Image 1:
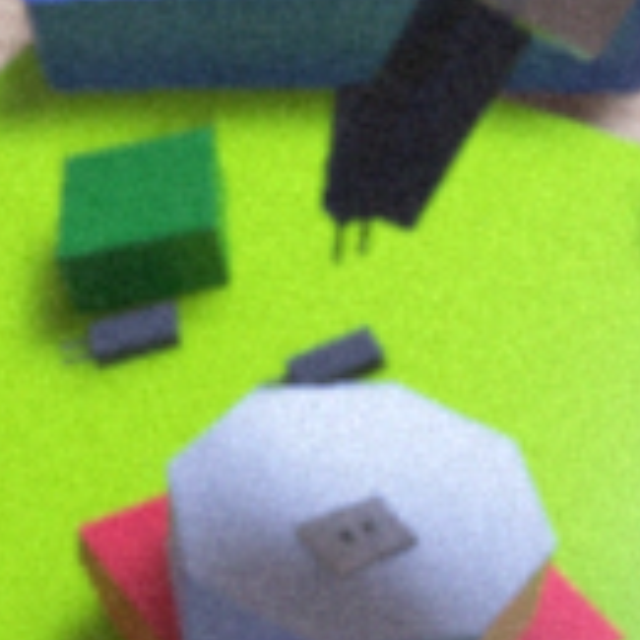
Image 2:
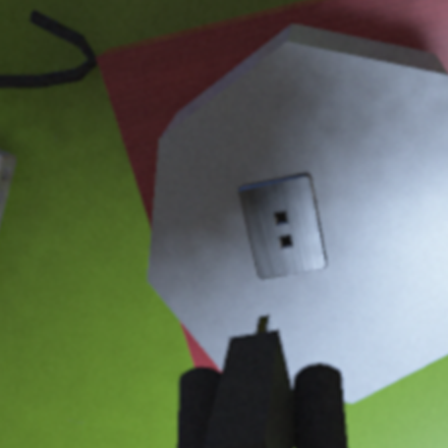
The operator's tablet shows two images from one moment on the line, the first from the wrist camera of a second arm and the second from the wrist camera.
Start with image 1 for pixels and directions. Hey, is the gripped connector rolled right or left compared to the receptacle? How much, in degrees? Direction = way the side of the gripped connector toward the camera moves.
0 degrees
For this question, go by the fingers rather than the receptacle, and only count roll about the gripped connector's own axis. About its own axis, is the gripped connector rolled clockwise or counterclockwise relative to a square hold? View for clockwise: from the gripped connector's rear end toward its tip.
Counterclockwise
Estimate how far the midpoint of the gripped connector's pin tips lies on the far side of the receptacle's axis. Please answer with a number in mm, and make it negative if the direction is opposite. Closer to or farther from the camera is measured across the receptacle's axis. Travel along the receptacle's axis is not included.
-2.7
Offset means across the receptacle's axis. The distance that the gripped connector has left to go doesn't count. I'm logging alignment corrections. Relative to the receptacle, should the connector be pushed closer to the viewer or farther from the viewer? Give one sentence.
It should be pushed farther from the viewer.
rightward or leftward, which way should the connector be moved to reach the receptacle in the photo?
rightward
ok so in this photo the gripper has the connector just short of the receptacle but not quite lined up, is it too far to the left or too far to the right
too far to the left
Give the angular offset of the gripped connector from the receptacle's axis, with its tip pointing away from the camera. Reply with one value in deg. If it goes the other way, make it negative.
0
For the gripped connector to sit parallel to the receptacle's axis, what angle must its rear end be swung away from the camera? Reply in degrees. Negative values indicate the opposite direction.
0
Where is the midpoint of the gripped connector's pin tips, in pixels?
(350, 258)
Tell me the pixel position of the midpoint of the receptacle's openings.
(357, 530)
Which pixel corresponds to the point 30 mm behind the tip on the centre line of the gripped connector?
(376, 97)
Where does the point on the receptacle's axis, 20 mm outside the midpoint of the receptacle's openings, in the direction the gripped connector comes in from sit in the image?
(370, 452)
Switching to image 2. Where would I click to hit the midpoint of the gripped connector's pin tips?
(269, 337)
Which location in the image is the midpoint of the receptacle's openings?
(283, 230)
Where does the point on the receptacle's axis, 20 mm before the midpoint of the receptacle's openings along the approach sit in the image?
(277, 269)
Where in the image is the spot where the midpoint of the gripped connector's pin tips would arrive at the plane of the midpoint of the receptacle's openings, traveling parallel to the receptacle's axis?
(291, 186)
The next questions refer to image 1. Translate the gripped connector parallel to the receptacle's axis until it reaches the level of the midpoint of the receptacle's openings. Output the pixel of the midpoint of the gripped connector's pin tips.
(312, 534)
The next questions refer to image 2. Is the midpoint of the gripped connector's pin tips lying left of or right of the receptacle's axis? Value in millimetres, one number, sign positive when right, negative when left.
0.4
